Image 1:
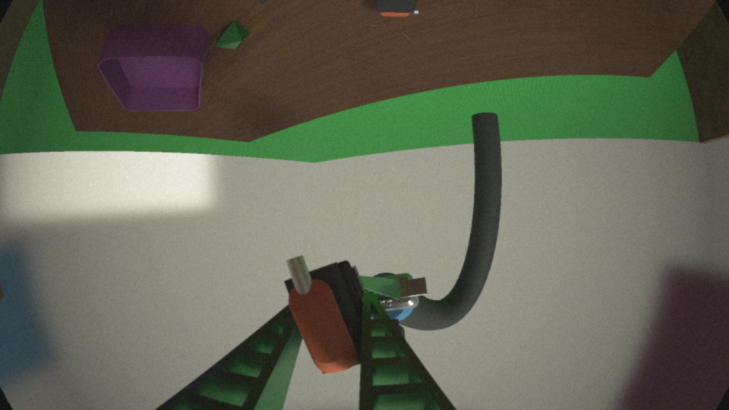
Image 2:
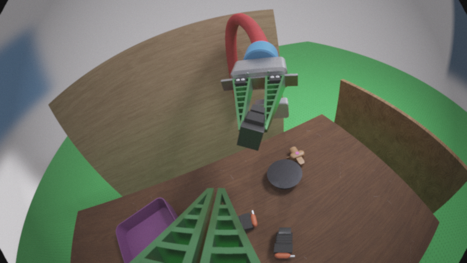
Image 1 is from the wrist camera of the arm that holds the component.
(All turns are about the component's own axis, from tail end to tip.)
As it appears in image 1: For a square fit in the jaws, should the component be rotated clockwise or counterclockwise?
clockwise
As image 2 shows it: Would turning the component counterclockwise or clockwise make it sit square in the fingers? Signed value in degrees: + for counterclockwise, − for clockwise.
19
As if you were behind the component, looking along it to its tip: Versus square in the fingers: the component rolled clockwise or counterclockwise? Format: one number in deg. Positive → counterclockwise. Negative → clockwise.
19
